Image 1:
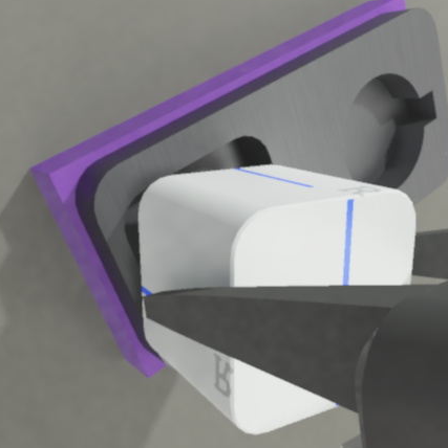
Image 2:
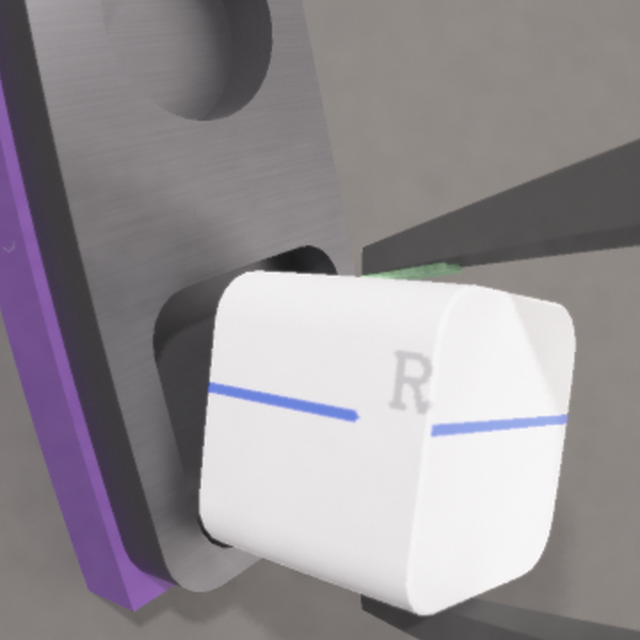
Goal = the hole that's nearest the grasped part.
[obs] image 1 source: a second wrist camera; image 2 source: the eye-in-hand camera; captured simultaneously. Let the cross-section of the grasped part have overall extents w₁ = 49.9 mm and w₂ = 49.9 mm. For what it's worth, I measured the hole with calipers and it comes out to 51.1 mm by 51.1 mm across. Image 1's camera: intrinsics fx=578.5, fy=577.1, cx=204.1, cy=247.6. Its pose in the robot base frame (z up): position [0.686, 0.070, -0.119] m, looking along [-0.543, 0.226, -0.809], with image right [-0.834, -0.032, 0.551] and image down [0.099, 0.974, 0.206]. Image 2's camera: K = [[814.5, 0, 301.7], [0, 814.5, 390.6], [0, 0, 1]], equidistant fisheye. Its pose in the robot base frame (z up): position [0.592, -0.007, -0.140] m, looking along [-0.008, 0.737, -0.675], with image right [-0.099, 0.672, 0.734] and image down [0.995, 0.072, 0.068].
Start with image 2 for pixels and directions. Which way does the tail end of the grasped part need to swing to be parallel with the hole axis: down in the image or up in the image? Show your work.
Leading end at [300, 407]
30 mm back along its center line: [429, 433]
If it were straight, that would be at [428, 421]
The difference has a component of 12.0 px down in the image
At about 5.81 px/mm, that's 12.0 / 5.81 = 2.1 mm
Its tail end leans asin(2.1 / 30) = 4° that way, so its leading end points up in the image
Final answer: up

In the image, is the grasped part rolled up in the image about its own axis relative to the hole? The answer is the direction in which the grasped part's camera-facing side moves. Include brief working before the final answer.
Across its leading end, its midline runs from [287, 528] to [313, 282]
Matched to the hole, that would run from [316, 515] to [282, 286]
So it's rolled about 21° up in the image
Final answer: yes

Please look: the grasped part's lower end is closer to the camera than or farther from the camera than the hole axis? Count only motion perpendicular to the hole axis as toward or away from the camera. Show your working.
Image 2: leading end at [300, 407], hole at [273, 392]
Image 1: leading end at [222, 258], hole at [220, 243]
Let g be the gap along the axis, d the offset away from image 2's camera, and s the offset downward in image 2
s ≈ 2.5 mm
In image 2 it looks 5.5 mm out along the axis: 0.71 g + 0.7 d - 0.01 s = 5.5
In image 1 it looks 3.9 mm across the axis (down is positive): 0.94 d + 0.35 s = 3.9
Solving: g = 4.6 mm, d = 3.2 mm
Final answer: farther

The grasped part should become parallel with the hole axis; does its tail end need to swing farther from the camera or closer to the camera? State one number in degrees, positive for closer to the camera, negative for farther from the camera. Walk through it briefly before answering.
Leading end at [300, 407]
30 mm back along its center line: [429, 433]
If it were straight, that would be at [428, 421]
The difference has a component of 3.1 px farther from the camera
At about 3.18 px/mm, that's 3.1 / 3.18 = 1.0 mm
Its tail end leans asin(1.0 / 30) = 2° that way, so its leading end points closer to the camera
Final answer: 2

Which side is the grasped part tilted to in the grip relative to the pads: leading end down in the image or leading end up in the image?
up
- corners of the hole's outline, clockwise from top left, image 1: [112, 207], [260, 124], [304, 270], [181, 360]
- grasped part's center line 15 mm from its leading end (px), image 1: [252, 272]
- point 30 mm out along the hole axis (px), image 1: [290, 267]
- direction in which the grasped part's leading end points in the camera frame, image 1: [-0.49, -0.24, 0.84]
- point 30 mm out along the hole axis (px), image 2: [397, 403]
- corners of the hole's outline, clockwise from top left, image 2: [140, 303], [331, 235], [371, 457], [209, 566]
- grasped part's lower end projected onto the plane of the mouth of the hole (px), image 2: [283, 405]
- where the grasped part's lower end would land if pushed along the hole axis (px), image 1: [213, 254]
